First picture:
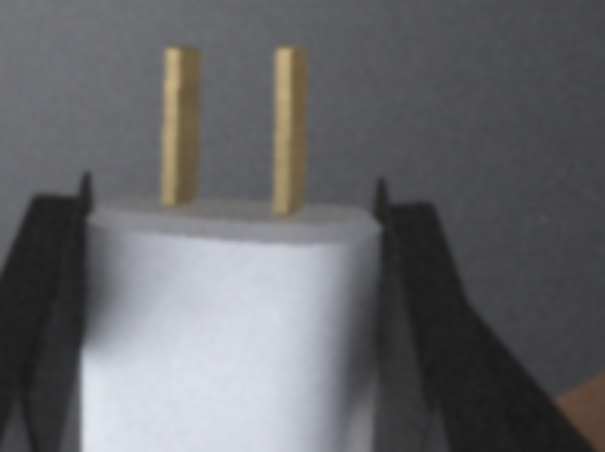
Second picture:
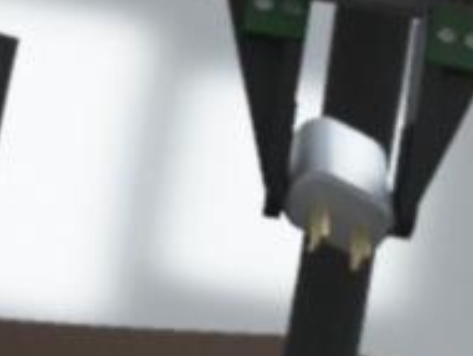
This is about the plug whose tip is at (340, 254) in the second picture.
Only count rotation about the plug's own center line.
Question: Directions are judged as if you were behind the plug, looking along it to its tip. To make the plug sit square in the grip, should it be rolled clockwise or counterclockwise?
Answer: clockwise

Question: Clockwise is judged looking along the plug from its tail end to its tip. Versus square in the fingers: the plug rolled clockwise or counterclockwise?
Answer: counterclockwise
